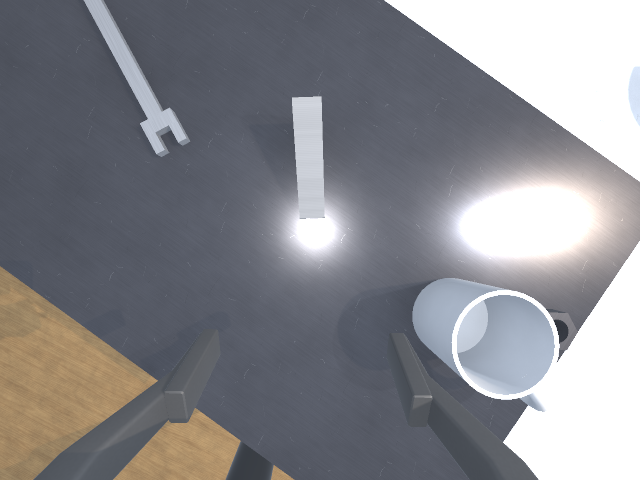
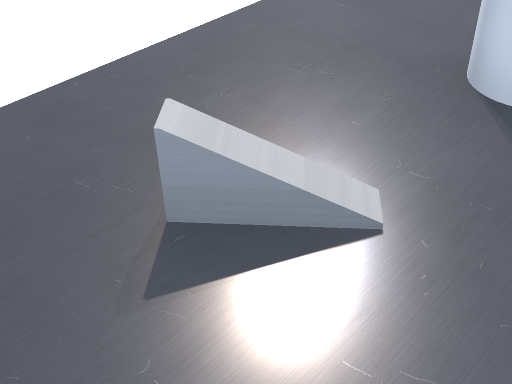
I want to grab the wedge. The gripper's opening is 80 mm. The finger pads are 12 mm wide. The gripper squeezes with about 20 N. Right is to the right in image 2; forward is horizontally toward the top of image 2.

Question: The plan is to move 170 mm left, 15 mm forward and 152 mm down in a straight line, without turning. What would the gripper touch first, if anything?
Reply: The table
